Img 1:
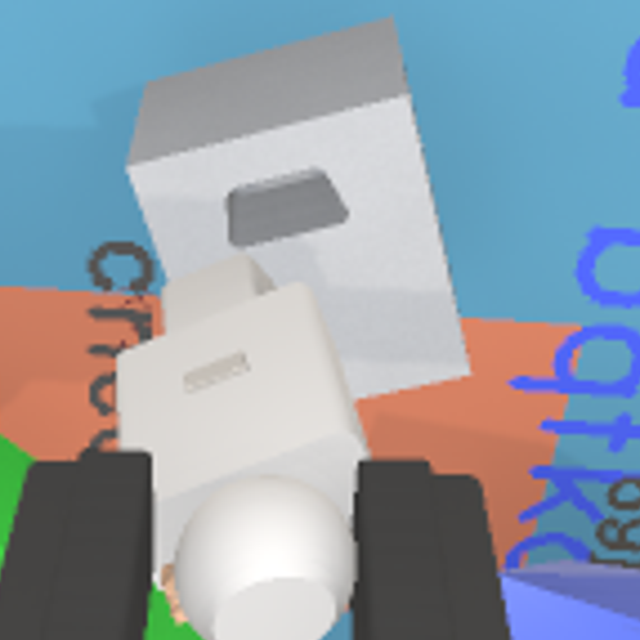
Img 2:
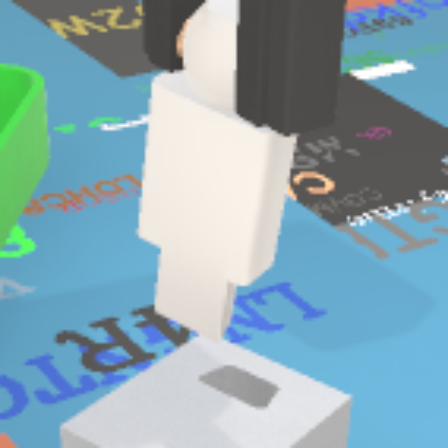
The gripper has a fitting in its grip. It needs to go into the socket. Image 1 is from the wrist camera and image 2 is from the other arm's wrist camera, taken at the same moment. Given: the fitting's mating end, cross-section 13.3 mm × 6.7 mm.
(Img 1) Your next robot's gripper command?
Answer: Tilt the fitting's back end 7.5° left and 2.5° farther from the camera, pivoting on its tip. Twist it 5.7° clockwise, as seen from its back end. Move the fitting 7.2 mm right and 5.0 mm closer to the camera. Then slide it straight in.
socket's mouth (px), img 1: [282, 207]
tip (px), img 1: [214, 291]
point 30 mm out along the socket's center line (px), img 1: [281, 349]
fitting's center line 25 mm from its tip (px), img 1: [237, 415]
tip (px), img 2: [195, 318]
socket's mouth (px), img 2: [241, 384]
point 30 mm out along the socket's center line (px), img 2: [247, 228]
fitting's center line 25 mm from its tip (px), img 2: [213, 188]
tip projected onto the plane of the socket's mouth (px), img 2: [194, 373]
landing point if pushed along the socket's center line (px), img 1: [218, 242]
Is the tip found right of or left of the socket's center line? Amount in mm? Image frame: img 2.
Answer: 8.2 mm left
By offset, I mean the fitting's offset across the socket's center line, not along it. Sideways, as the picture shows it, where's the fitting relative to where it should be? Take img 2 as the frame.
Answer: Too far left
